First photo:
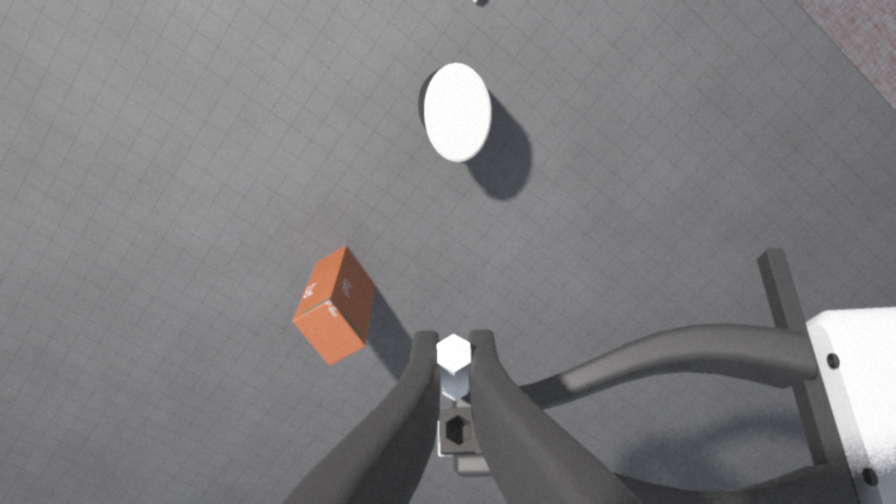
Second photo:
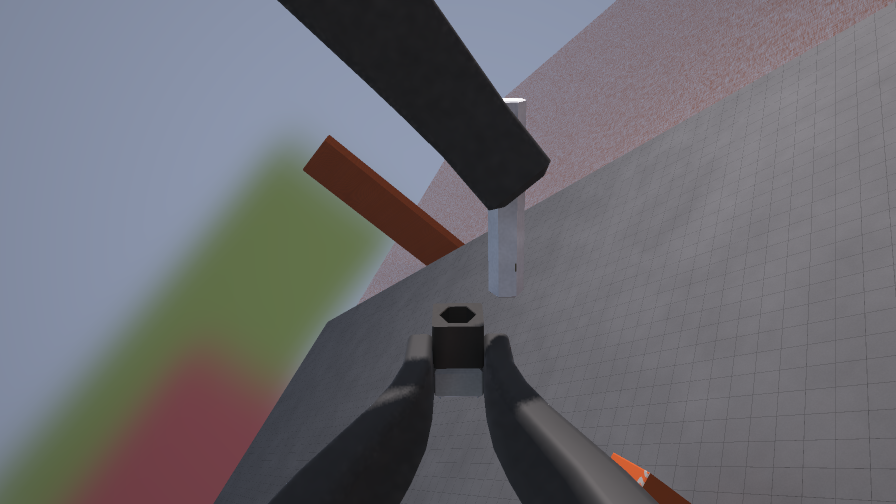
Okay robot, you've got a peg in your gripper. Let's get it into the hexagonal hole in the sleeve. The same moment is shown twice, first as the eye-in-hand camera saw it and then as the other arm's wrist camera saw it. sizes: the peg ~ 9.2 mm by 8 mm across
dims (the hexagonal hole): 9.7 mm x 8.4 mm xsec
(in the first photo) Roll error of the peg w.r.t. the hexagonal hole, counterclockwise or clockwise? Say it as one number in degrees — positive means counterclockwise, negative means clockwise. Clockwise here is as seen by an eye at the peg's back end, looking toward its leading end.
0
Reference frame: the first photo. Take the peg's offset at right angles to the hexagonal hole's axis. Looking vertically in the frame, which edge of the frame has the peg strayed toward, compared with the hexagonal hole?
The top edge
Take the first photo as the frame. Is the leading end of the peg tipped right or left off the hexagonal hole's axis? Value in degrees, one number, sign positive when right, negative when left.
3
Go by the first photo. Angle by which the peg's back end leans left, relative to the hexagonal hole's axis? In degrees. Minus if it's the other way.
3
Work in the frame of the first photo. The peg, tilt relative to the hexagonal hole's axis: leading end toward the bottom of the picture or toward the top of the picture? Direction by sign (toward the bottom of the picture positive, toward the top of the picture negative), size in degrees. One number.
-1
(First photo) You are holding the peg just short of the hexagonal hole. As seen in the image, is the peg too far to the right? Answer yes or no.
No
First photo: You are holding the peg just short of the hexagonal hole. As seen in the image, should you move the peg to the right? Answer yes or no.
Yes
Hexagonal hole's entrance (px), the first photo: (458, 429)
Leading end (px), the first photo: (454, 386)
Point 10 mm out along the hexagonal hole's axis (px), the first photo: (460, 426)
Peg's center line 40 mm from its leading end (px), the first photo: (454, 360)
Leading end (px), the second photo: (506, 291)
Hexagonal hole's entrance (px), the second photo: (457, 314)
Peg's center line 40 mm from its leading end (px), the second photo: (506, 138)
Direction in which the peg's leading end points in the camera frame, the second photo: [0.04, 0.93, 0.36]
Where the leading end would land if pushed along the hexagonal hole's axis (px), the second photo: (505, 311)
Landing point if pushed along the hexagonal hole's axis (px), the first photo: (453, 390)
